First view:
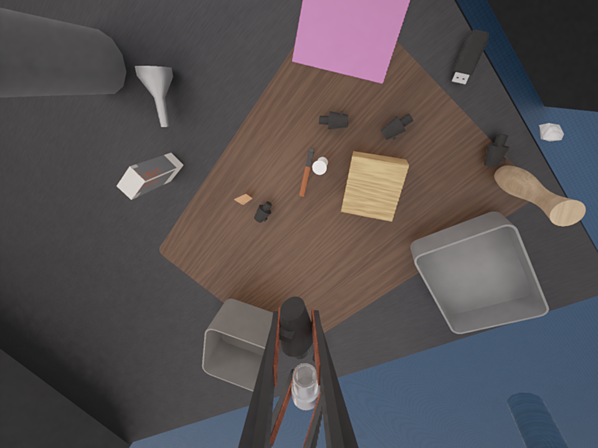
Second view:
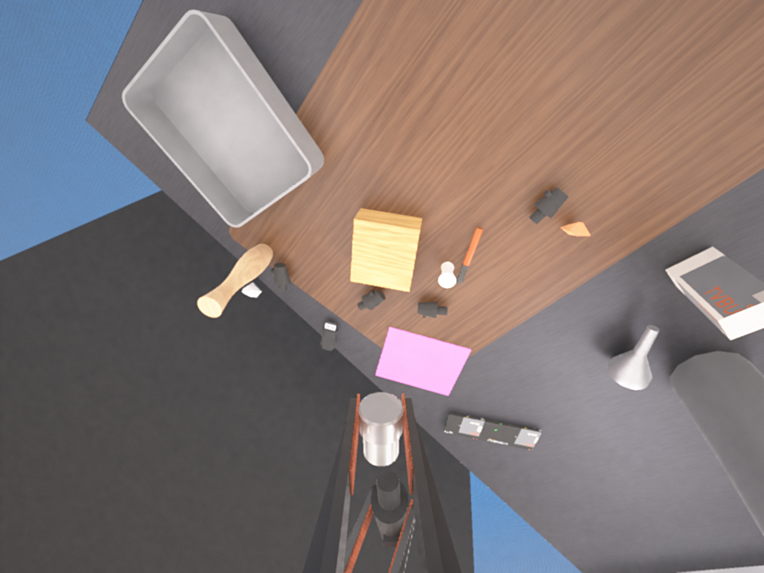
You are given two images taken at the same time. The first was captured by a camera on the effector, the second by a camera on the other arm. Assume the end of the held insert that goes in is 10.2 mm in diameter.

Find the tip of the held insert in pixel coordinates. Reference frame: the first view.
(299, 350)
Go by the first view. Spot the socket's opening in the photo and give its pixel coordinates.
(305, 374)
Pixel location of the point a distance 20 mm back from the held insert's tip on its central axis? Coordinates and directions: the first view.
(295, 327)
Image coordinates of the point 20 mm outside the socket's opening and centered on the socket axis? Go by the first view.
(304, 355)
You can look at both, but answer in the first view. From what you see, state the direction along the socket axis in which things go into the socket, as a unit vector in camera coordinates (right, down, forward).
[0.04, 0.84, 0.54]
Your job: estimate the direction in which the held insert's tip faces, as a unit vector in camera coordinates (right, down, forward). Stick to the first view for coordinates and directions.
[0.10, 0.84, 0.54]
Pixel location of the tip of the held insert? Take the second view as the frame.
(387, 481)
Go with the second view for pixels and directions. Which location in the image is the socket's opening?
(381, 450)
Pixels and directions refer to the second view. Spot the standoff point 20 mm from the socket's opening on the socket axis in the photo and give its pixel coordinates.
(381, 482)
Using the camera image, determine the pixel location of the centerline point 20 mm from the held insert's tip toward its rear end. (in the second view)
(390, 510)
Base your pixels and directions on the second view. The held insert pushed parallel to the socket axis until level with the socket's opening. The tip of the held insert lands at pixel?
(388, 448)
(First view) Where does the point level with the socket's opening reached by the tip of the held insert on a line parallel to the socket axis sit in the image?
(301, 370)
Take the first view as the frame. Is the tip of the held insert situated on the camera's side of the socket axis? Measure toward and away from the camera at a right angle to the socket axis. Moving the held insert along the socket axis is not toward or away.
No
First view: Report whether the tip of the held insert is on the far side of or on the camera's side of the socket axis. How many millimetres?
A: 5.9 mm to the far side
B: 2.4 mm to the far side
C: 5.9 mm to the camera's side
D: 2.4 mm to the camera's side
B
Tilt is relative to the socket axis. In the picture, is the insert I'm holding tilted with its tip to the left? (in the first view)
No
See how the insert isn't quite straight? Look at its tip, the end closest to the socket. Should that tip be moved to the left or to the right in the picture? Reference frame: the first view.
Left
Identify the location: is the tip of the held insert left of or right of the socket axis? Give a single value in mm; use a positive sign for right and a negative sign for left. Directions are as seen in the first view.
-2.1
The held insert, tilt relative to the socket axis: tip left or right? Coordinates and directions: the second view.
Left
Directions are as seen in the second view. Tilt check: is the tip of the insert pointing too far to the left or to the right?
left
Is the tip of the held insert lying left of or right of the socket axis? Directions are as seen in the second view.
Right
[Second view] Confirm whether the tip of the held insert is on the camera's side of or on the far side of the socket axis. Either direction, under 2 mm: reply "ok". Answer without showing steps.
ok
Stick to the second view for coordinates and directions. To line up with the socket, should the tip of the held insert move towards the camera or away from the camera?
Towards
